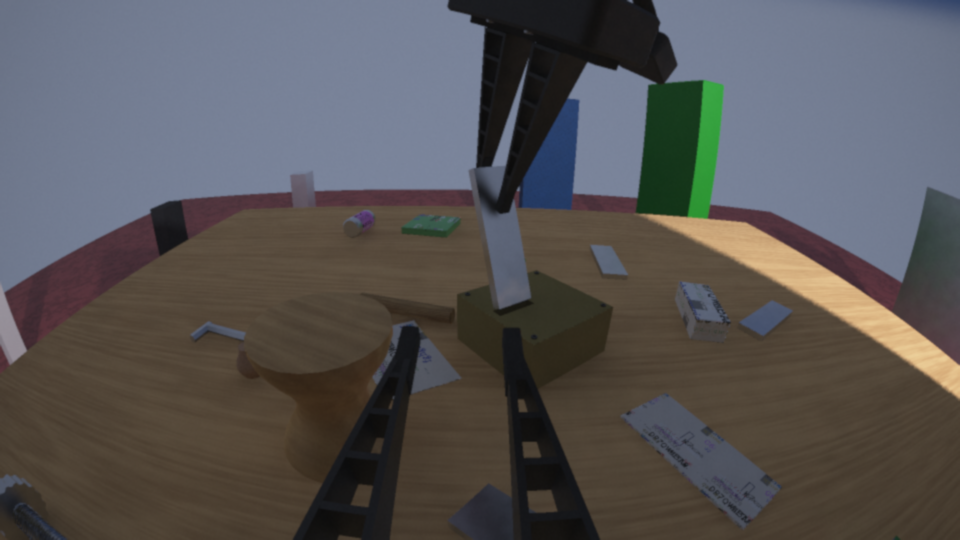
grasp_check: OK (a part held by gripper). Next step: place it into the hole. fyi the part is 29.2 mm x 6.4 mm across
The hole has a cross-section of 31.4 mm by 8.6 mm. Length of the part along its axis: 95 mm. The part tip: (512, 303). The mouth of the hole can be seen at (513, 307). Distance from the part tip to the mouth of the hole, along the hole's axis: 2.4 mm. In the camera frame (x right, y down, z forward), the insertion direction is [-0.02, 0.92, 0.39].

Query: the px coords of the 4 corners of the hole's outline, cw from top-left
(492, 310), (526, 298), (534, 303), (500, 316)
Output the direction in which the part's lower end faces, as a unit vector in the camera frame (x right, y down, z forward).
[0.18, 0.98, 0.12]
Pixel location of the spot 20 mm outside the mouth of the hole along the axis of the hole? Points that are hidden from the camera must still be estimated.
(515, 280)
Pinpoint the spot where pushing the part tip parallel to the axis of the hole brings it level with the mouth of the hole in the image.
(512, 306)
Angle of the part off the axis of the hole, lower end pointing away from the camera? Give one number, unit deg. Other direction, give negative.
-15
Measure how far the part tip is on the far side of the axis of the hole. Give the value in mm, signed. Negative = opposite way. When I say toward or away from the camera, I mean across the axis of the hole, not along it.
0.9
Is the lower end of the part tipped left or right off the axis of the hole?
Right
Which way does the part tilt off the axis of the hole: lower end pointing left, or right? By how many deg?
Right, 13°
